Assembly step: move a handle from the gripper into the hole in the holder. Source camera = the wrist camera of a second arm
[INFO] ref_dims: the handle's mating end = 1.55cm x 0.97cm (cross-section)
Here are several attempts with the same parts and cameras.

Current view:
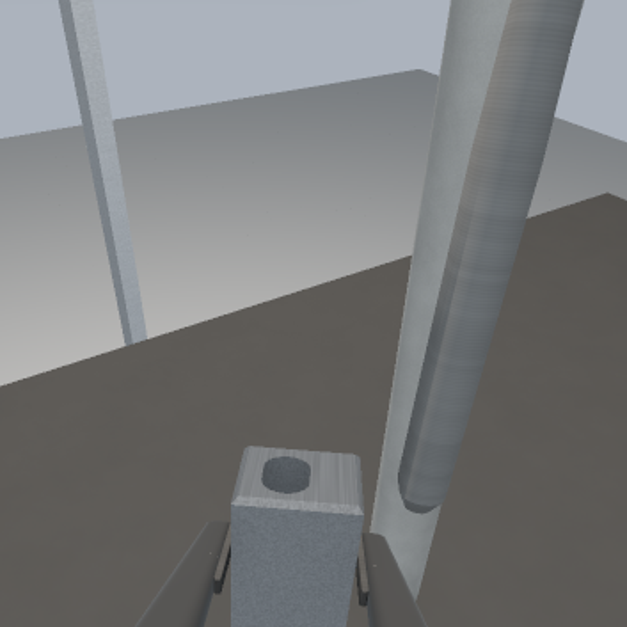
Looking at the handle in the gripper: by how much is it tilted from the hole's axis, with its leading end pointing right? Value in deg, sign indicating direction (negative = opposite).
-1

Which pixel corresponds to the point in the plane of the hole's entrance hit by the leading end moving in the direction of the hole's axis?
(414, 511)

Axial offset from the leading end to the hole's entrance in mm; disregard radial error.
2.5 mm

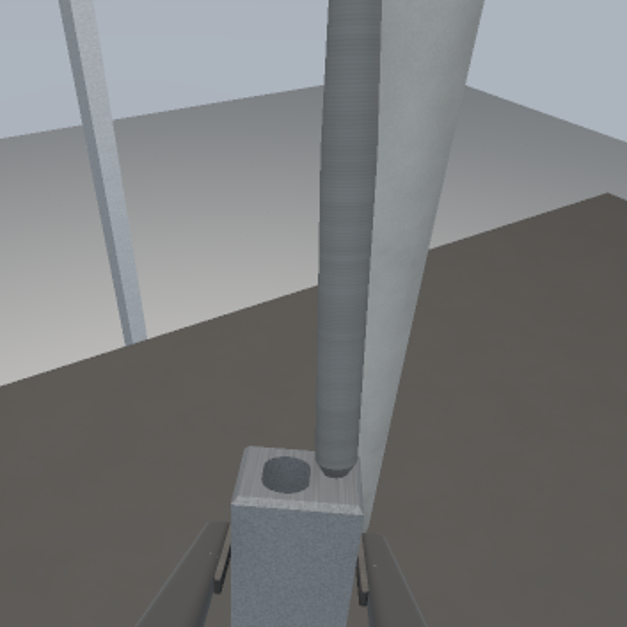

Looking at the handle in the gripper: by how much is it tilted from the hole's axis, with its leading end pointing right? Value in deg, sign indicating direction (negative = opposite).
+4

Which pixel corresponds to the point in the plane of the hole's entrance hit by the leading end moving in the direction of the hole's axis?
(335, 472)

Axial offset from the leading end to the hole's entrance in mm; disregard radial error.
1.1 mm

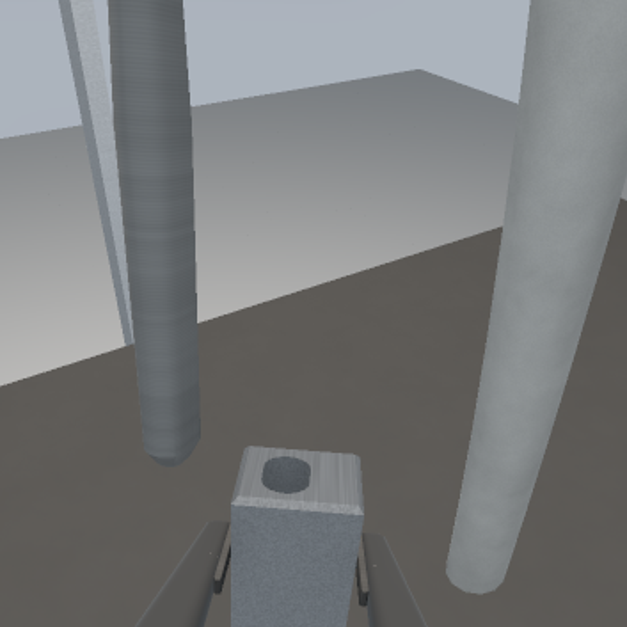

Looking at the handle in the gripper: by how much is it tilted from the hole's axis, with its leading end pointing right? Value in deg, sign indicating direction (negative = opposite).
0

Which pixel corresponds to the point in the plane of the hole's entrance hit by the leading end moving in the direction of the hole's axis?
(174, 470)

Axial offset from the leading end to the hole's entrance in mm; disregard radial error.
3.3 mm

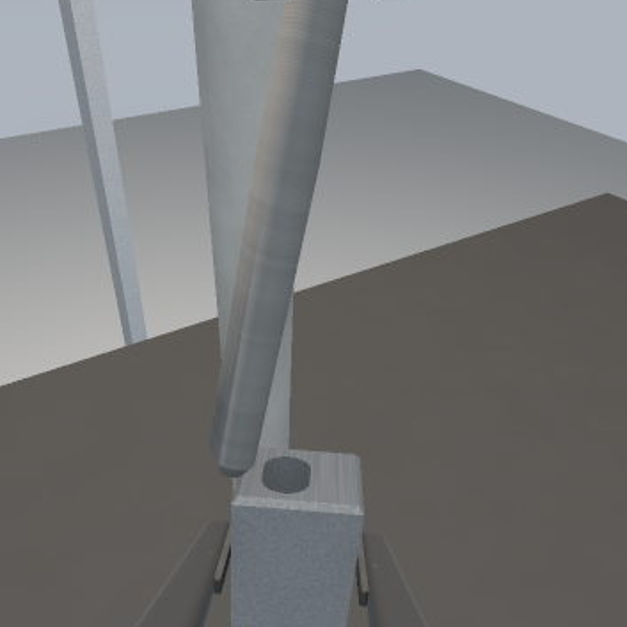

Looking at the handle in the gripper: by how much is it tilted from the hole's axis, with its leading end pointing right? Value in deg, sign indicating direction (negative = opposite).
-9

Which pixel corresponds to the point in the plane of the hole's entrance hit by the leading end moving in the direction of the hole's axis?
(228, 469)

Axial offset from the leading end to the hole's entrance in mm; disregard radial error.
0.7 mm

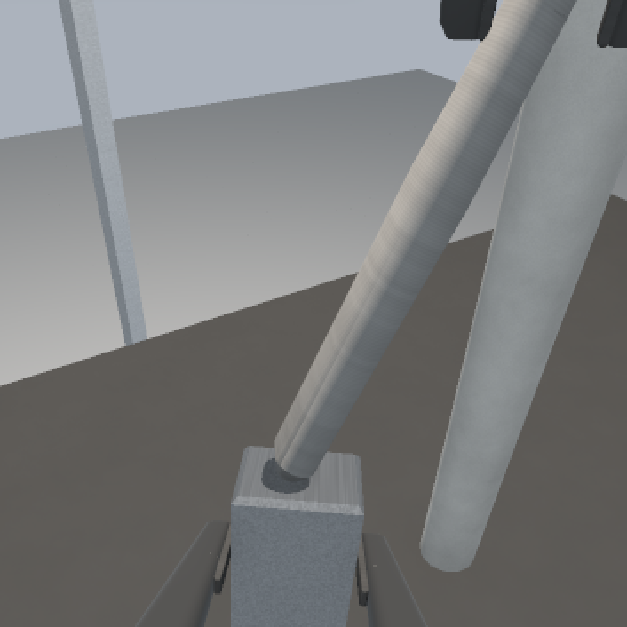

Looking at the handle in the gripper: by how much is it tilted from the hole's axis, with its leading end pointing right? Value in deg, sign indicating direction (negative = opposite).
-21

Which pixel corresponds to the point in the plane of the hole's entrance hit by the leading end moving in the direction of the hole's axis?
(286, 474)

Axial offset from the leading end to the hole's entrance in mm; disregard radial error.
1.4 mm

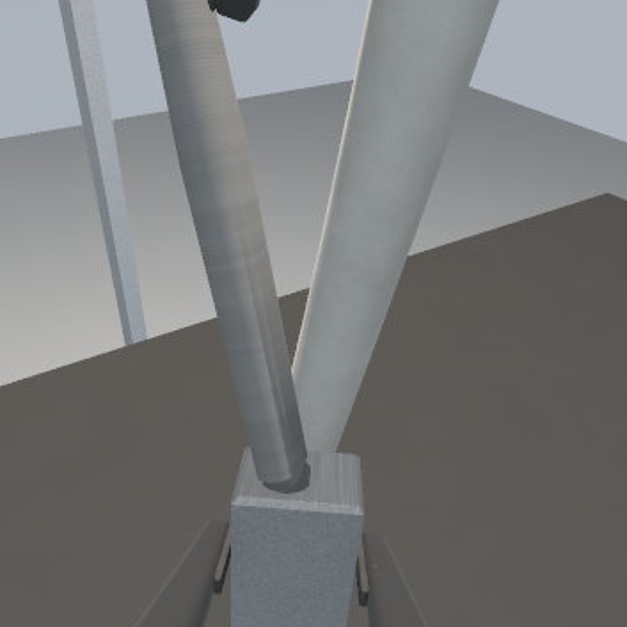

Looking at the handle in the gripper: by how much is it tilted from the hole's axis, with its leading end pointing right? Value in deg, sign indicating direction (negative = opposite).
+14

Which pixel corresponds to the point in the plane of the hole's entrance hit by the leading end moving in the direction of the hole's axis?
(285, 484)

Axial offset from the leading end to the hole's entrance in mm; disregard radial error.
0.9 mm

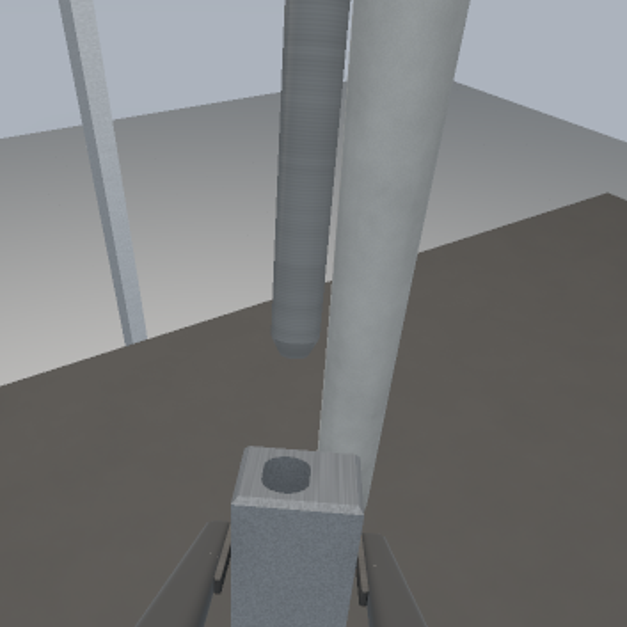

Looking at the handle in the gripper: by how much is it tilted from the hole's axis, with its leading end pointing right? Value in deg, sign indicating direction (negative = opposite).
0

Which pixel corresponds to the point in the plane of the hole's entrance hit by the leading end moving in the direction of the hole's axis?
(286, 474)

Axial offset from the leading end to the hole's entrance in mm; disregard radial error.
29.0 mm

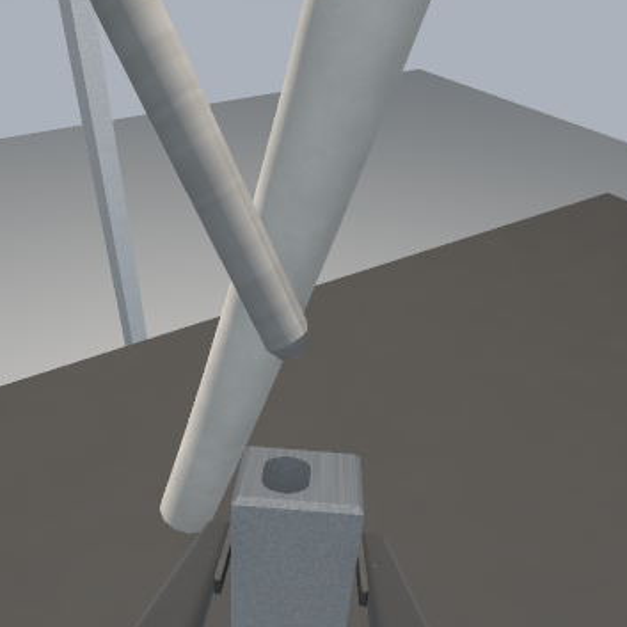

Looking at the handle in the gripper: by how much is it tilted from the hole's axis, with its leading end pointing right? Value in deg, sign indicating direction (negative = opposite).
+29

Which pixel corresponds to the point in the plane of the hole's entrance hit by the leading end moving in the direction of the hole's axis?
(287, 461)

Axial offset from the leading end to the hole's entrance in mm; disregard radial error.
26.9 mm
